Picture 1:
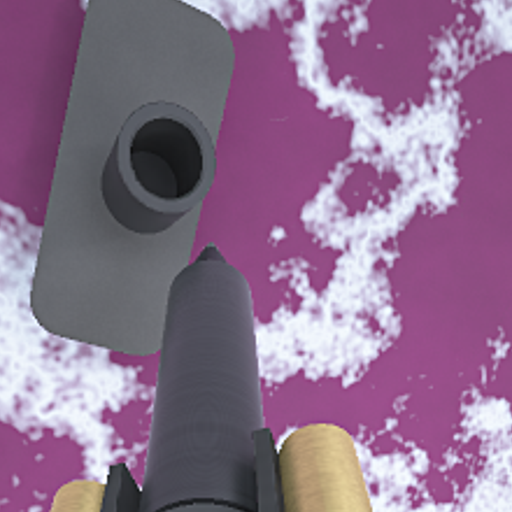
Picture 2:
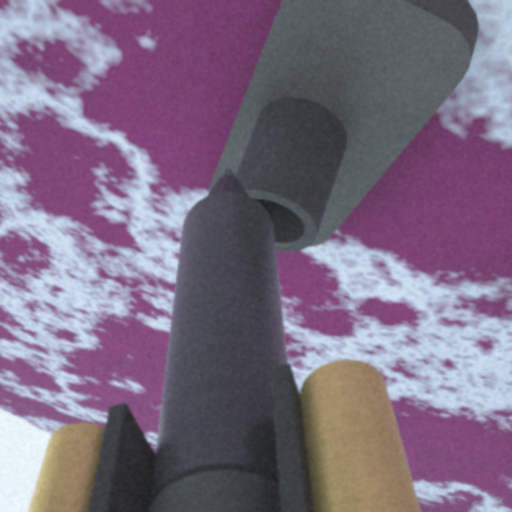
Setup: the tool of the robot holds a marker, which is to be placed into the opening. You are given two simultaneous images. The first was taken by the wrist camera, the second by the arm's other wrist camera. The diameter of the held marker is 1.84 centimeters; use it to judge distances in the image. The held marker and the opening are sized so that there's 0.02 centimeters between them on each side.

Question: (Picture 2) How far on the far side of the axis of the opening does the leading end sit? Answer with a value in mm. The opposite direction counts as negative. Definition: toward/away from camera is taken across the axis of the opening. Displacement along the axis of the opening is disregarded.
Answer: -19
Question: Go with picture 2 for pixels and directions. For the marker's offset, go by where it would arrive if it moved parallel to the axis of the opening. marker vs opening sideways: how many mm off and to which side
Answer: 14 mm, left
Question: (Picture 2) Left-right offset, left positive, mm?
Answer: 14 mm
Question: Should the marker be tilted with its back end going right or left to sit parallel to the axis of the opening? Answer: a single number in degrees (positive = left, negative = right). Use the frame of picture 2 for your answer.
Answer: 10
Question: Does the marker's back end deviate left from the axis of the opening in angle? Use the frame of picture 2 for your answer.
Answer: No
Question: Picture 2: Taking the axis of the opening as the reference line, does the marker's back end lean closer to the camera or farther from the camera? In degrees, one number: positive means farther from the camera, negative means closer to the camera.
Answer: -34
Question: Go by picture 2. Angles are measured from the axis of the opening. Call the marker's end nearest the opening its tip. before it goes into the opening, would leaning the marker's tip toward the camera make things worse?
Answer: no
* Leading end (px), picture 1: (211, 245)
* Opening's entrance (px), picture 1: (167, 158)
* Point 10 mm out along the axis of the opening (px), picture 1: (177, 145)
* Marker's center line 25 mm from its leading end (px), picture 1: (210, 288)
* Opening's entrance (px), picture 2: (269, 224)
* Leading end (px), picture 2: (228, 172)
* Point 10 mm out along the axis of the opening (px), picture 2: (257, 255)
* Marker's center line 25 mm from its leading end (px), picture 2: (227, 221)
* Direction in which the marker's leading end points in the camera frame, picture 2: [0.01, -0.67, 0.74]
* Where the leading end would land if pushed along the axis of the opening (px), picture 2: (232, 162)
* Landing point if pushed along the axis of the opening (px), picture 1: (207, 247)
